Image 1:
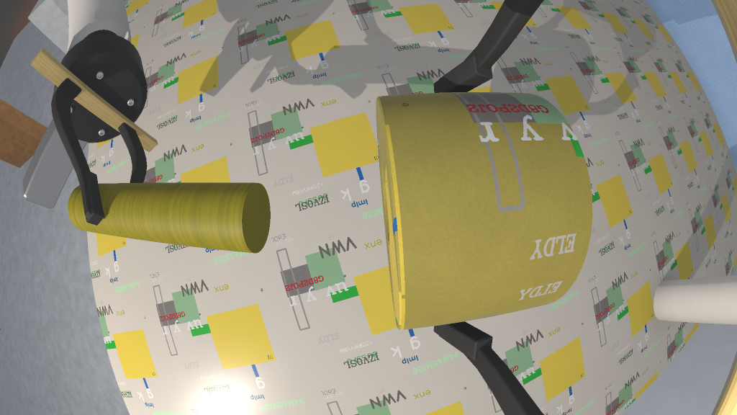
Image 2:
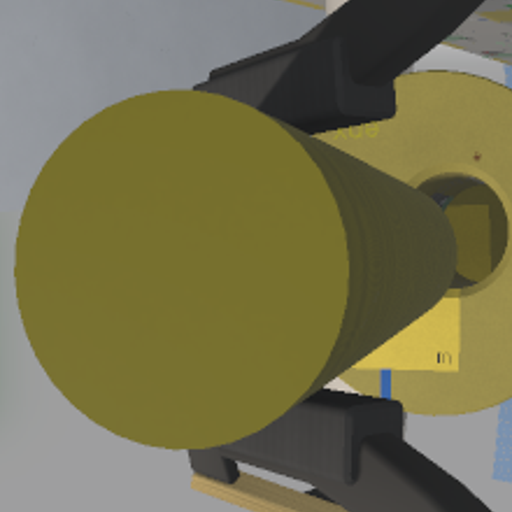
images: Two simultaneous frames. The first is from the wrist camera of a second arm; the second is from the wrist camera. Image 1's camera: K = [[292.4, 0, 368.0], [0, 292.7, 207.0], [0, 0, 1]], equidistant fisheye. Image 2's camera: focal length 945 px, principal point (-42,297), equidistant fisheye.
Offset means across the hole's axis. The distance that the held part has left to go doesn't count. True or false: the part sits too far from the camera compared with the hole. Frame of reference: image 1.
False
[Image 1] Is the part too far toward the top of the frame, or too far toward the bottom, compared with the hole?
Too far toward the bottom
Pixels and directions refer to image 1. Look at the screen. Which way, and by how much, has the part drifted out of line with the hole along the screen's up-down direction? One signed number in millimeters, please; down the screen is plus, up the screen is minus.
+1.3 mm
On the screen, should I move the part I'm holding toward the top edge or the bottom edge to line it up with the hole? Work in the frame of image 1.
top
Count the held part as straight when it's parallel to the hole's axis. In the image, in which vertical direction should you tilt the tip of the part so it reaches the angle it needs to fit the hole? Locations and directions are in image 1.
Up
